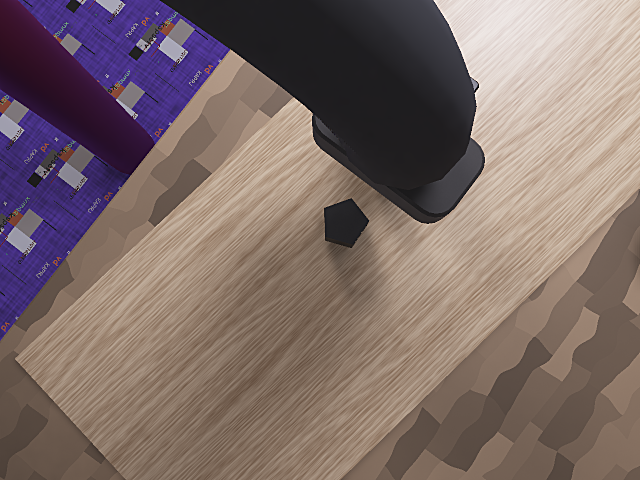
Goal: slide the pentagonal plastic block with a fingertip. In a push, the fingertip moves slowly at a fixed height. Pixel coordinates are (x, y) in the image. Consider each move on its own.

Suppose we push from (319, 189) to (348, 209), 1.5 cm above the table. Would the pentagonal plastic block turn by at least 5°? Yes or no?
Yes

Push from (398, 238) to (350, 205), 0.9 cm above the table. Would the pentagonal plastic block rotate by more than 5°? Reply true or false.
true

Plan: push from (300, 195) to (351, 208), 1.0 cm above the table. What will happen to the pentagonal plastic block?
It slides, and turns clockwise by about 40° (seen from above).

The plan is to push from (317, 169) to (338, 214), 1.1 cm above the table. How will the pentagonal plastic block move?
It slides along with almost no turn.
